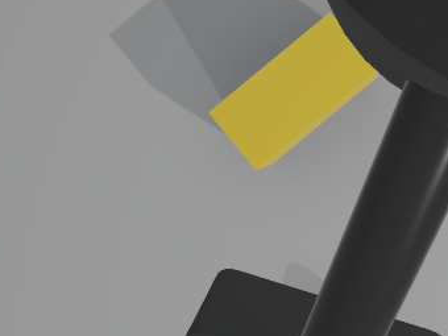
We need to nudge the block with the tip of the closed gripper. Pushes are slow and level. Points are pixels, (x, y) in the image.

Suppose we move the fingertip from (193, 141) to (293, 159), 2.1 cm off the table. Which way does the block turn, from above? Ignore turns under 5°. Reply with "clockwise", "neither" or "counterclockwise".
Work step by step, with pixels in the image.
In the image, it goes mostly right.
The center of mass is at (299, 93).
The push's line passes below the center of mass.
Pushing right, below the center of mass, turns it counterclockwise.
Answer: counterclockwise
